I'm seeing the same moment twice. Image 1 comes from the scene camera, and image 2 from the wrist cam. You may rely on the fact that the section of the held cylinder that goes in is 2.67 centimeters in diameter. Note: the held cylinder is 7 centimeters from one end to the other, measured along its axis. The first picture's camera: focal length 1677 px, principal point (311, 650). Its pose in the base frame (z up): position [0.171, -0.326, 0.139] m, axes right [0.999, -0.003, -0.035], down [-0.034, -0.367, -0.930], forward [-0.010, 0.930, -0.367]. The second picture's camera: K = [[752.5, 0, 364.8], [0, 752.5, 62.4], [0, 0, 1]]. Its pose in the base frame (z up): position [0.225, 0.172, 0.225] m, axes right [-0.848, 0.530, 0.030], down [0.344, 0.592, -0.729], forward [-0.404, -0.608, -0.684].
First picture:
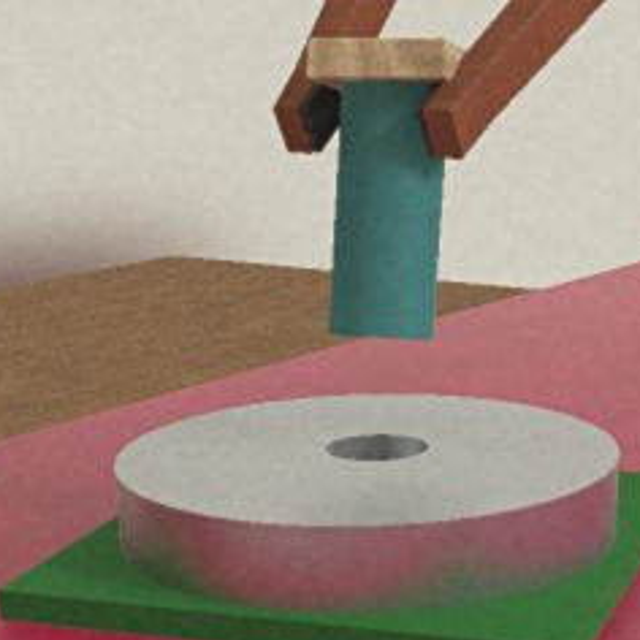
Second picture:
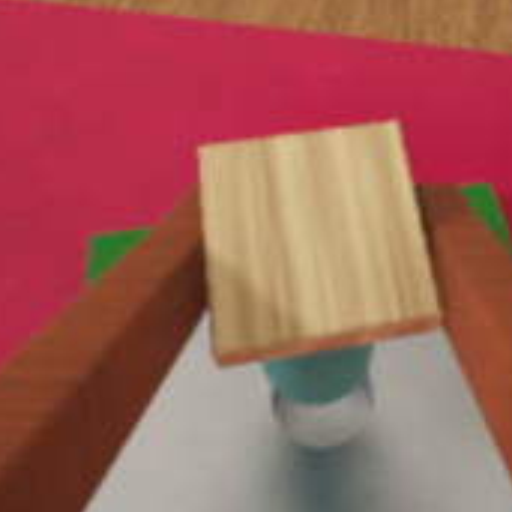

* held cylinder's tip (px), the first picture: (380, 337)
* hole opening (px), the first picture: (376, 447)
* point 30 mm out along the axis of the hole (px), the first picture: (374, 331)
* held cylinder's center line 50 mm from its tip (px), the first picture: (393, 132)
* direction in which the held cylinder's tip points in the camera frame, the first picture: [-0.06, 0.98, 0.19]
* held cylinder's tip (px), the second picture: (316, 344)
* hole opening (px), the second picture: (322, 392)
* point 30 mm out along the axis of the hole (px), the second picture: (321, 337)
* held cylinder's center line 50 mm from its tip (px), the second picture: (314, 268)
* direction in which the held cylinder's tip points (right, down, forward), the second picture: [-0.05, 0.58, 0.82]
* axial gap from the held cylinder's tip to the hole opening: 28.4 mm
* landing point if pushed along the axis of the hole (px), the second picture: (317, 396)
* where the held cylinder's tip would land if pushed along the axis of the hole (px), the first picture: (382, 447)
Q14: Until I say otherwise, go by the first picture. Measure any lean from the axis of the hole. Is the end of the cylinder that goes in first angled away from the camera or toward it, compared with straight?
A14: toward
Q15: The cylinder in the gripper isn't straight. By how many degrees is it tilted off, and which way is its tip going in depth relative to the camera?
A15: 10.6°, tip toward the camera
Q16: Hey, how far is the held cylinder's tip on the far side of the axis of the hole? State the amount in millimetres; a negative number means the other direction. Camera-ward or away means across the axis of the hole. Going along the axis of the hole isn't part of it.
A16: 0.1
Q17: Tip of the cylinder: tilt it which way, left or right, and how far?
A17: 4.9° to the right
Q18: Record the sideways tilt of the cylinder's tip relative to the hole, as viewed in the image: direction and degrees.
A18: Left, 4.9°
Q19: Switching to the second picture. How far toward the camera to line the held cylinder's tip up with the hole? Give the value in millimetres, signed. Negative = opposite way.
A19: -0.8
